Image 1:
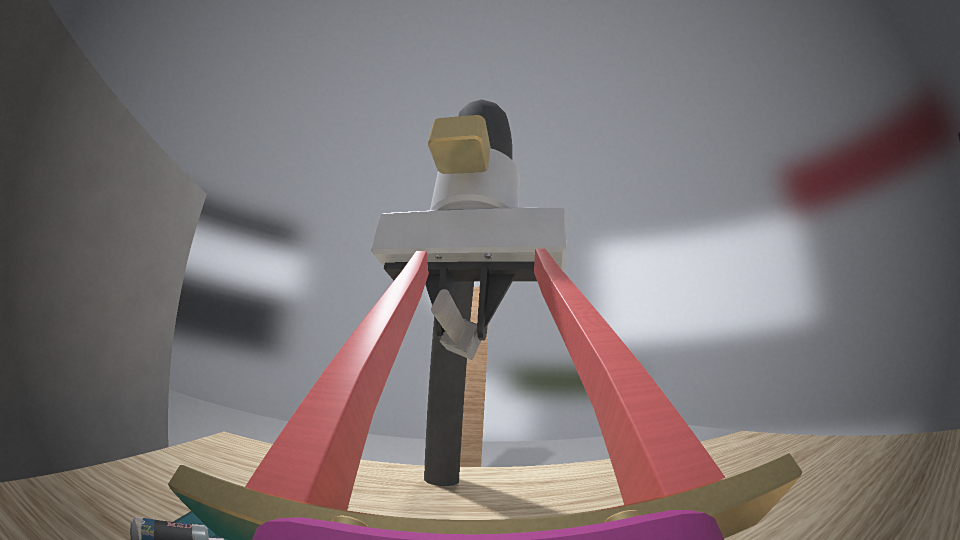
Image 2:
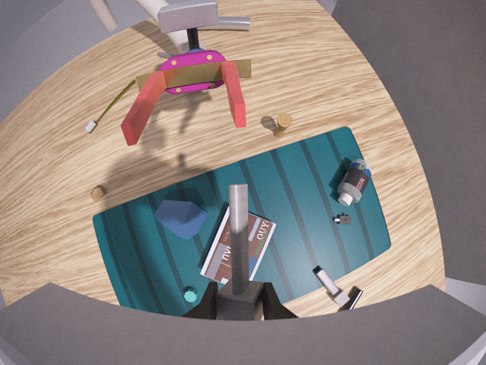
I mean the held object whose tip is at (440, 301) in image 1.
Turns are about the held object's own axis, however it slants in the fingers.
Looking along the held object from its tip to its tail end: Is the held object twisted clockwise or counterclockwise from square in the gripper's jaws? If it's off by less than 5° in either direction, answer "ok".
Clockwise
